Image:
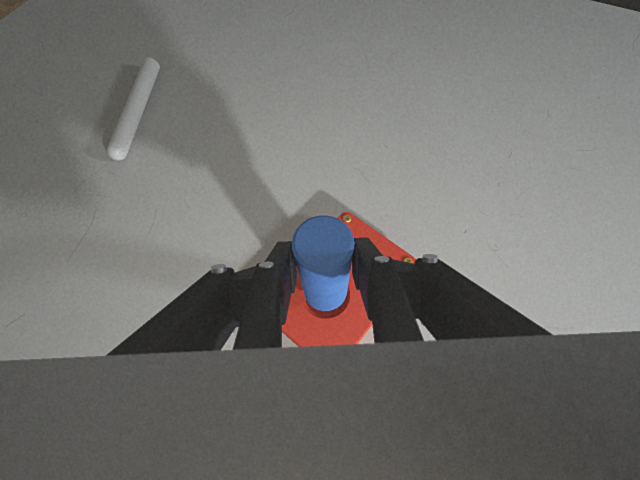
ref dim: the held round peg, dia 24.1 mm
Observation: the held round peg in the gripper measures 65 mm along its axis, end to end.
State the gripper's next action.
It's lined up and straight, so slide it straight in.

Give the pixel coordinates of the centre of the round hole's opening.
[325, 294]

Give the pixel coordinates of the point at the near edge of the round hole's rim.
[326, 315]

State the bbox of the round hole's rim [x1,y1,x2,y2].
[304, 274, 346, 315]

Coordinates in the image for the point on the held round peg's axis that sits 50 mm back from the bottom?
[323, 256]

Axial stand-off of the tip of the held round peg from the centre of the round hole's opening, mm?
7.8 mm

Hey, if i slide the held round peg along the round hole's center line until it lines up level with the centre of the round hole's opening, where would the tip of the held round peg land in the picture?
[325, 294]
